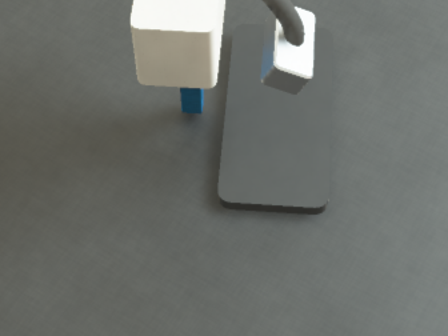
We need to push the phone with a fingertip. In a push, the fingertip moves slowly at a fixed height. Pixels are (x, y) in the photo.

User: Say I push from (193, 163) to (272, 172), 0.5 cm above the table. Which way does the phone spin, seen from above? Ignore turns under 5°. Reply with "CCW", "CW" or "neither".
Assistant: CCW

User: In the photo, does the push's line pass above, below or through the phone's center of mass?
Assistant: Below it

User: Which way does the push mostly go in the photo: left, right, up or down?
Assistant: right
